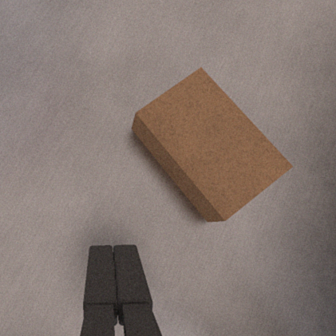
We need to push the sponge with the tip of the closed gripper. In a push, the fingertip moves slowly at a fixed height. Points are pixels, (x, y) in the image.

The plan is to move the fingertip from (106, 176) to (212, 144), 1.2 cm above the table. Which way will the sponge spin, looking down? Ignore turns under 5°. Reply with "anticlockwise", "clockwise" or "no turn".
no turn
